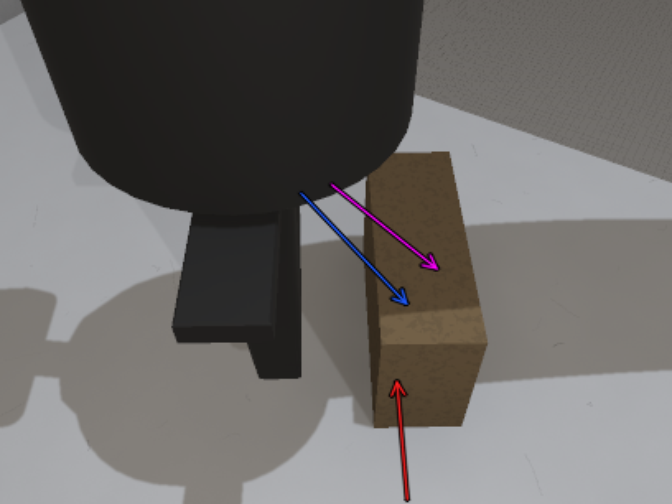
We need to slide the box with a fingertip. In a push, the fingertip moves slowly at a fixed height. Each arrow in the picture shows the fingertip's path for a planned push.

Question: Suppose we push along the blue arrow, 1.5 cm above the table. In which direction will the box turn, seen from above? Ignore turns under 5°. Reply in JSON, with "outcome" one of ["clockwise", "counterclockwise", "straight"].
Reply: {"outcome": "clockwise"}
